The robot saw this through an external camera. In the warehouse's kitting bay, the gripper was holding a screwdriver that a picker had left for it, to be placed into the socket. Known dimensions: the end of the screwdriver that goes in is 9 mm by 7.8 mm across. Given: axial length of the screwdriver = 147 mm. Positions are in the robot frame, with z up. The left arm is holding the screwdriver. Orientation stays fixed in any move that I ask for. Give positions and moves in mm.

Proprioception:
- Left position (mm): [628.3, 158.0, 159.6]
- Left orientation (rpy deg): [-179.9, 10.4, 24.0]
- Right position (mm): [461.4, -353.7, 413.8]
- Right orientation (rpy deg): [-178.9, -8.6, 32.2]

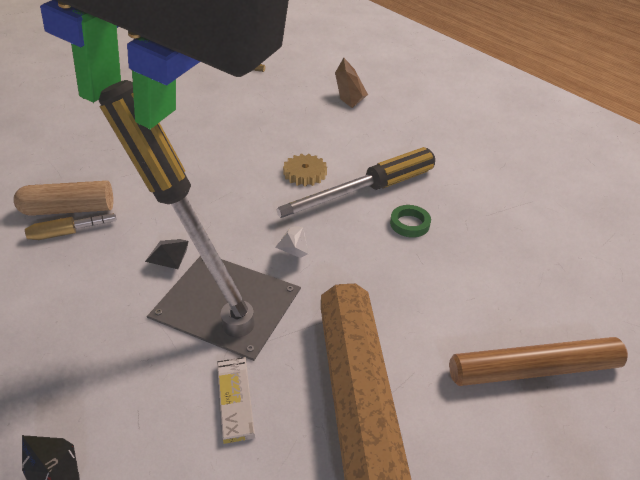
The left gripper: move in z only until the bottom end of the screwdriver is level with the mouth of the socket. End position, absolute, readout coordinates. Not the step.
[628.3, 158.0, 157.9]
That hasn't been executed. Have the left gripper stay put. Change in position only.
[0.0, 0.0, 0.0]
